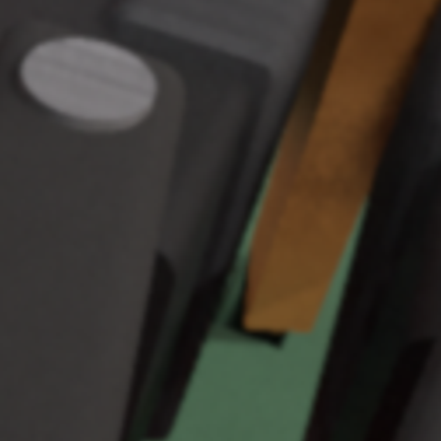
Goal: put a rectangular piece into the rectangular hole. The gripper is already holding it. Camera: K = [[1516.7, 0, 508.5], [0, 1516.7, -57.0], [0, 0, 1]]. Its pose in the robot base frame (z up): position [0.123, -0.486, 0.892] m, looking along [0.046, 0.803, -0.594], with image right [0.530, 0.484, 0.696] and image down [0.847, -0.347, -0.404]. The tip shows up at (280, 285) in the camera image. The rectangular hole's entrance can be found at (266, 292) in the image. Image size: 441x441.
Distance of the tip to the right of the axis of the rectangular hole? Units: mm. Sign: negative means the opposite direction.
0.9
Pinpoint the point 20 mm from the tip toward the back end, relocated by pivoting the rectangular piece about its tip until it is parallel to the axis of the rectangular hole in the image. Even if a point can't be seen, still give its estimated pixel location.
(325, 115)
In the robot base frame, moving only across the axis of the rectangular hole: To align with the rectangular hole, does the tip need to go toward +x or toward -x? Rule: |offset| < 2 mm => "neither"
neither
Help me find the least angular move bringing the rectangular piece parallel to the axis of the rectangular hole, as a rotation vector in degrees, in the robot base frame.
[-2, -4, -2]
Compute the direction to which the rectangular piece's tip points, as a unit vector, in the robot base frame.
[0.42, 0.24, -0.88]
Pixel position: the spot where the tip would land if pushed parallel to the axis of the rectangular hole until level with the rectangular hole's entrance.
(273, 311)
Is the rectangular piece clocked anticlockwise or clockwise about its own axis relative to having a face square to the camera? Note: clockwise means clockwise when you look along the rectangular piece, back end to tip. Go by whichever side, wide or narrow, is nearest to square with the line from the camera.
anticlockwise
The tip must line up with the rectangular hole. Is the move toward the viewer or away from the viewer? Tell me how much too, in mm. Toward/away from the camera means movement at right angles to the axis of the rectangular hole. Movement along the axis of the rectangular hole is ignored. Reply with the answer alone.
1.4 mm away
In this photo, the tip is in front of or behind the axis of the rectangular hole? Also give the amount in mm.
1.4 mm in front
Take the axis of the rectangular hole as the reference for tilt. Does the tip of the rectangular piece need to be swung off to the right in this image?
Yes.
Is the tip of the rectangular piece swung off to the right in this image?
No.
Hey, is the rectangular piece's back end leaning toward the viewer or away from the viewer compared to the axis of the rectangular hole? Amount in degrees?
5° toward
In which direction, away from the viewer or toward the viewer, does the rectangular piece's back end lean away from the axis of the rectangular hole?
toward
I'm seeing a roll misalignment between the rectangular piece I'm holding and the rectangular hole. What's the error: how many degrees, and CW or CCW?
20° CCW
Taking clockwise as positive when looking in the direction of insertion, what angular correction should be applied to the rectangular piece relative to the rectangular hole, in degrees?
20°
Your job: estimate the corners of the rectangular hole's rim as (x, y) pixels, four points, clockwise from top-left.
(252, 238), (319, 265), (280, 349), (209, 321)
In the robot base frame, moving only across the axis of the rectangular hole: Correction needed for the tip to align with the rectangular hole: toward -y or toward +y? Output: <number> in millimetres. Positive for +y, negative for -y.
0.8
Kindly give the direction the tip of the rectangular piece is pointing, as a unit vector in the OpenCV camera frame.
[-0.28, 0.63, 0.73]
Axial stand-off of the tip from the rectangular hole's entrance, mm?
3.6 mm
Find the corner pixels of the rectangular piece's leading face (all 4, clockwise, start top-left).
(251, 239), (313, 245), (310, 332), (245, 327)
